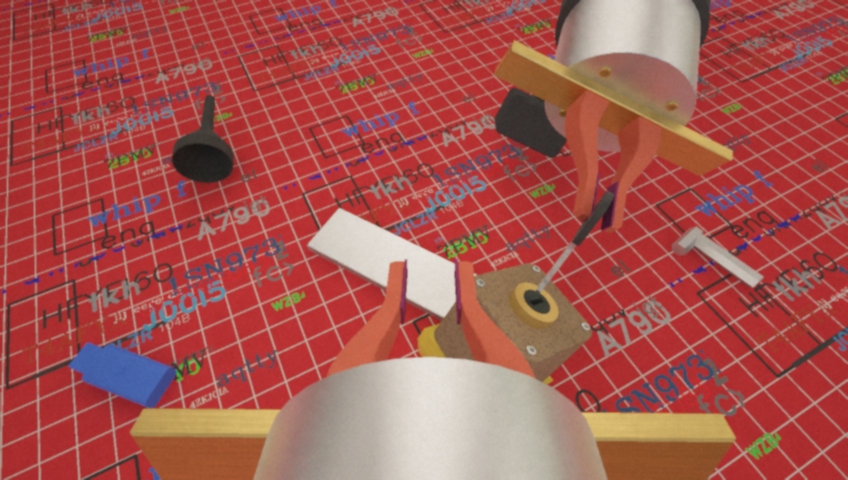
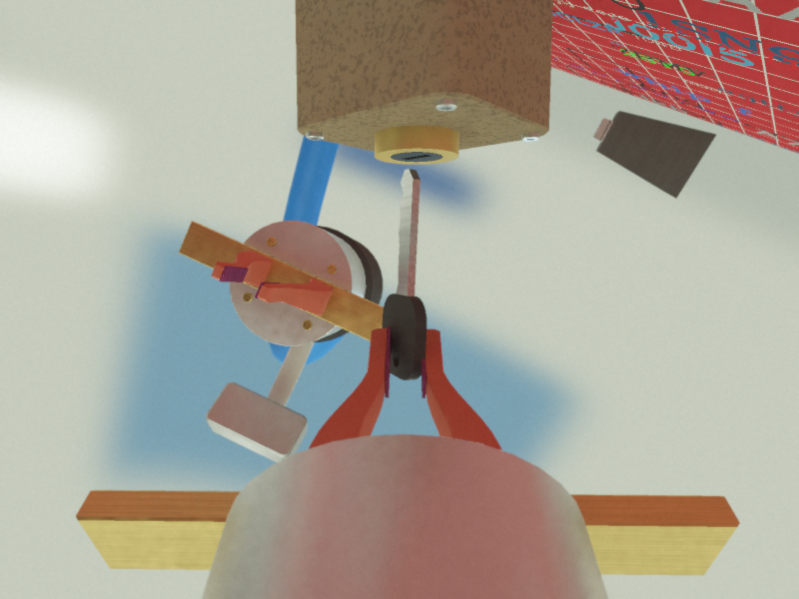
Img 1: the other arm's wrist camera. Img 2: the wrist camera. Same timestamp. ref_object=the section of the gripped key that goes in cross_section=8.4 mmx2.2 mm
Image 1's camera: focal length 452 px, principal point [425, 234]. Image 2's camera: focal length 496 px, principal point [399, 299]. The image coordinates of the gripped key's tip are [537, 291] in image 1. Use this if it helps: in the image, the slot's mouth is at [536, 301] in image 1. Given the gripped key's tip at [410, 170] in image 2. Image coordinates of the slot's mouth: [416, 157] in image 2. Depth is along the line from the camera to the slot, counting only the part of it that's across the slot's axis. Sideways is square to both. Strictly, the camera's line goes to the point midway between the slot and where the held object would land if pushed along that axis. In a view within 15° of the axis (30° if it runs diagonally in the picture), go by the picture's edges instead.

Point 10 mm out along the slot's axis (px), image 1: [548, 288]
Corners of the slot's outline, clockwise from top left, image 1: [529, 301], [540, 297], [544, 301], [532, 305]
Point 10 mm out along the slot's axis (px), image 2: [416, 194]
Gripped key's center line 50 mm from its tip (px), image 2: [401, 353]
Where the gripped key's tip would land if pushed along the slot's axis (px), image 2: [410, 155]
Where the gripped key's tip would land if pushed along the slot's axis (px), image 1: [533, 296]
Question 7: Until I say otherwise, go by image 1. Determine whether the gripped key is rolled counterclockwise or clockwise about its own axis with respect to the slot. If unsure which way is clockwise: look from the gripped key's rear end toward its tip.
Counterclockwise
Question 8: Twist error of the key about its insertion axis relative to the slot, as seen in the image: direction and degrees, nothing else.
counterclockwise 25°
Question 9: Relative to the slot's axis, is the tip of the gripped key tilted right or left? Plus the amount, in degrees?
Right, 3°
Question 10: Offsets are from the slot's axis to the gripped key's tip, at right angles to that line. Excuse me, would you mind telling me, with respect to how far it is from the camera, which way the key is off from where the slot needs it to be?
Too far from the camera
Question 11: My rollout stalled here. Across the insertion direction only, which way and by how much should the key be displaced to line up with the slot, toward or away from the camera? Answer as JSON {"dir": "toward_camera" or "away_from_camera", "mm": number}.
{"dir": "toward_camera", "mm": 1.4}
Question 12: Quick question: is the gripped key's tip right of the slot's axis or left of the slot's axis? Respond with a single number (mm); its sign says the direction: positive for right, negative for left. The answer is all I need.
-2.8
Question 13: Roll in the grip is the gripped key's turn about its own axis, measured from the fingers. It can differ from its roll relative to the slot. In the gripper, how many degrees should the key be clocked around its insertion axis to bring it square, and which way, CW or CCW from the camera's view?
25° CCW
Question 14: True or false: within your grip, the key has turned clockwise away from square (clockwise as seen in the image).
True
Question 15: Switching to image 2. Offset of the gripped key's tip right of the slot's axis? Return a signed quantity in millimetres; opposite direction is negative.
-1.7
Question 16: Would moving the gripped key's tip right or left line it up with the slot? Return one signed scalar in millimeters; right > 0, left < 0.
1.7
